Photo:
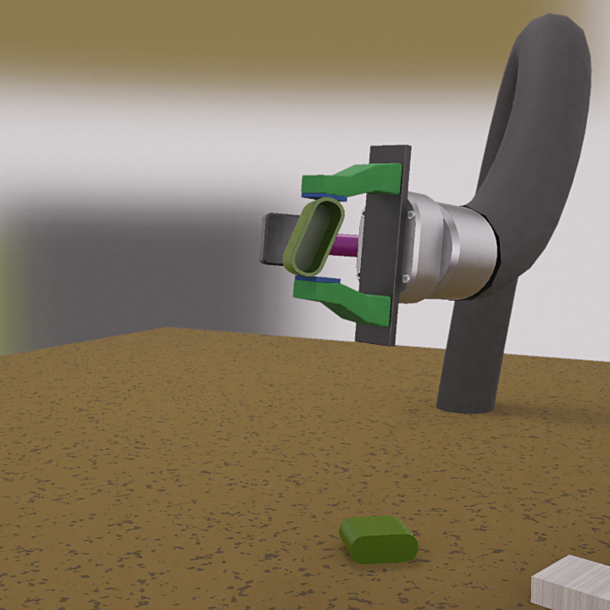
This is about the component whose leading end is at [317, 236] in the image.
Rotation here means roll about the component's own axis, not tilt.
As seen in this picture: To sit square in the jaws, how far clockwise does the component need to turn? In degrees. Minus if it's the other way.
-19
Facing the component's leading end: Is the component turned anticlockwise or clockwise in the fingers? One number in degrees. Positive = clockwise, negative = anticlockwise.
19
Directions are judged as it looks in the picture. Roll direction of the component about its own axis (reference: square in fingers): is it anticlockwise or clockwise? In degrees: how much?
clockwise, 19°
